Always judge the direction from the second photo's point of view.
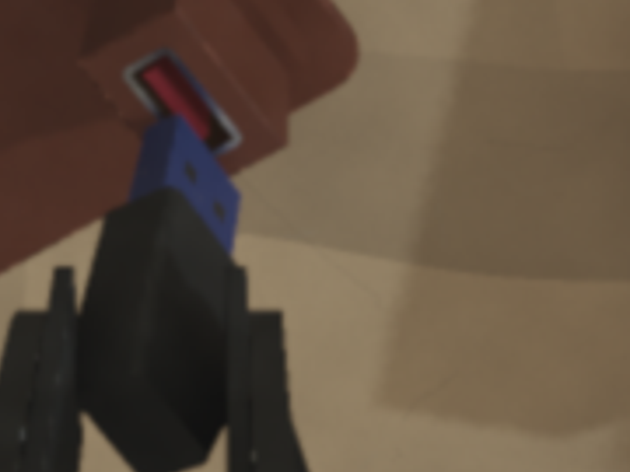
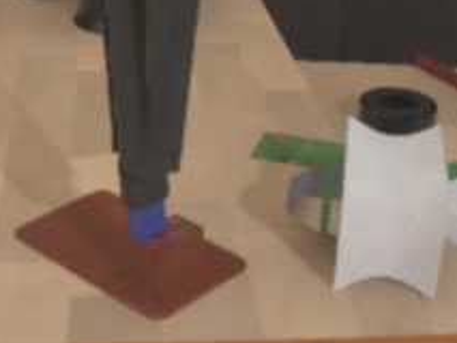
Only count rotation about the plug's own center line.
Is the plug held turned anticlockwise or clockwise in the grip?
Anticlockwise

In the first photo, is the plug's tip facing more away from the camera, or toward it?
Away
